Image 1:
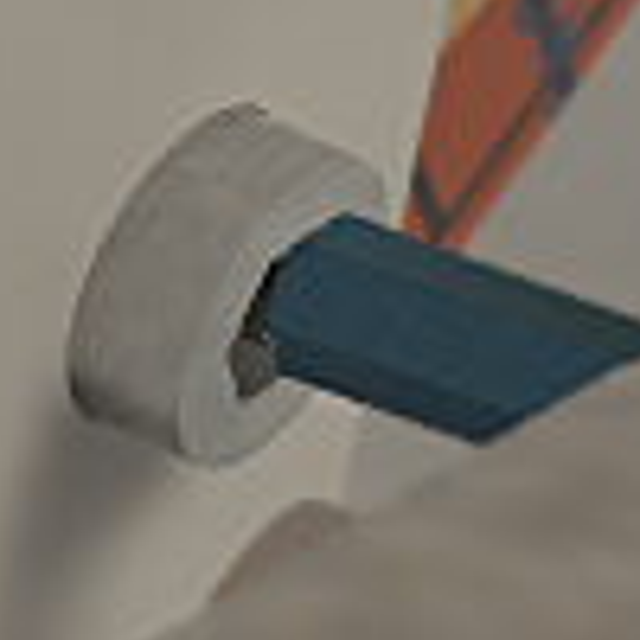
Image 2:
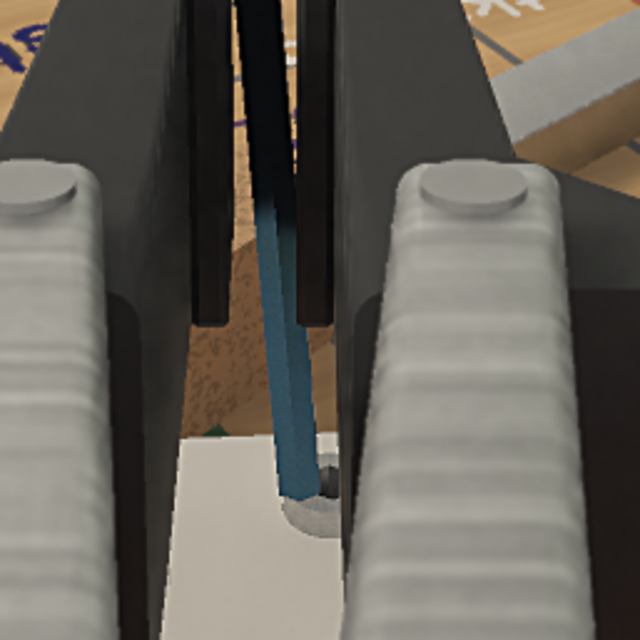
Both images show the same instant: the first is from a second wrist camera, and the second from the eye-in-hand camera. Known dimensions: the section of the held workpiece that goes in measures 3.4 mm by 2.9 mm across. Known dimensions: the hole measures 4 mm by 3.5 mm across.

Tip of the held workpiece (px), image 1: (301, 289)
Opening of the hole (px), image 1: (285, 314)
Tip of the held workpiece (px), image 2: (299, 489)
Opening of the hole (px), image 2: (331, 482)
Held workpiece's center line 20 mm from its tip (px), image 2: (279, 247)
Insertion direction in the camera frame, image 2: [-0.01, 0.89, 0.46]
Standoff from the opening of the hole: 1.4 mm
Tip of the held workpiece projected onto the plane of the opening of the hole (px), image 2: (299, 504)
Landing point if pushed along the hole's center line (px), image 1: (235, 258)
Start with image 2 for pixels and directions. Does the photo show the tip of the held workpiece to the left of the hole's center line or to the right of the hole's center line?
Left
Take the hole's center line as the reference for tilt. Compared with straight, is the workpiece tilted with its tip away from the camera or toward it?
It's tilted with its tip toward the camera.
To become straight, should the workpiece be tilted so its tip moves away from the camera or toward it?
It should be tilted so its tip moves away from the camera.
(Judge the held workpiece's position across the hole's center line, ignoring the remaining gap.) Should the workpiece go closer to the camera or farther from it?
Farther
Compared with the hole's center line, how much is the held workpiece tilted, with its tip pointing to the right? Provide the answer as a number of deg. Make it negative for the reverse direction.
5
